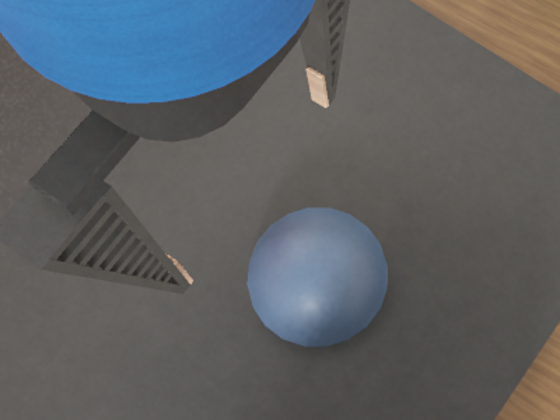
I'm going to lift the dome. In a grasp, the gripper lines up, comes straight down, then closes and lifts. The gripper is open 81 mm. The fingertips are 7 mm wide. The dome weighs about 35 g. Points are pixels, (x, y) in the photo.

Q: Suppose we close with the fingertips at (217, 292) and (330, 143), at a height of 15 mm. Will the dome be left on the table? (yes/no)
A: yes
